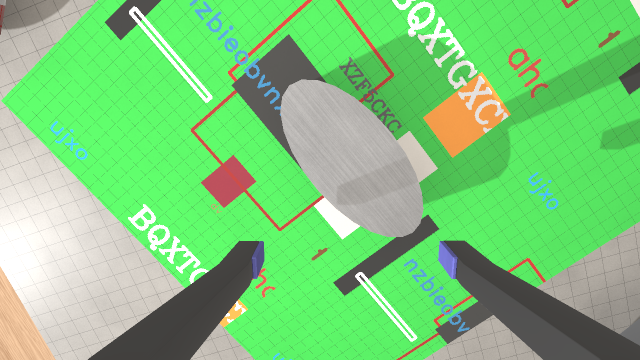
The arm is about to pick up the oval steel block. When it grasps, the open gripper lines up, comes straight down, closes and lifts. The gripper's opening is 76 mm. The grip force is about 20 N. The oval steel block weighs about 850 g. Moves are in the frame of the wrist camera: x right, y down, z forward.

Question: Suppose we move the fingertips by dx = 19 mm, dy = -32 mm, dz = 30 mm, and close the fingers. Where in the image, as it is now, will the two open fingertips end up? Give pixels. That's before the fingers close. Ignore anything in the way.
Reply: [309, 177] and [453, 176]

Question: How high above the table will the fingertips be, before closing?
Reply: 21 mm

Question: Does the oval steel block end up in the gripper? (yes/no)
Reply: no

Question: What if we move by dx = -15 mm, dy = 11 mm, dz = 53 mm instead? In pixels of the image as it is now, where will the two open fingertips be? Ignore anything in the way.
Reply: [253, 250] and [380, 250]

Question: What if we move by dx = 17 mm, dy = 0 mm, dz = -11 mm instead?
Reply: [302, 256] and [491, 256]

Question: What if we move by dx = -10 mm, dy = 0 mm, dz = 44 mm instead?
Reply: [259, 234] and [392, 233]

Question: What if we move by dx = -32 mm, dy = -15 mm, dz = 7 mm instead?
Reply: [196, 214] and [362, 213]

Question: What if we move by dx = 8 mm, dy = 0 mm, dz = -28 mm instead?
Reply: [272, 267] and [488, 267]

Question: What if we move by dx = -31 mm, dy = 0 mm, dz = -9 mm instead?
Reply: [184, 255] and [369, 255]

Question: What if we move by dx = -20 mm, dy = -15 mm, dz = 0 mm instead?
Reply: [219, 217] and [393, 217]

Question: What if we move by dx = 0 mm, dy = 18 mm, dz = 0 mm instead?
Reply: [264, 292] and [438, 292]
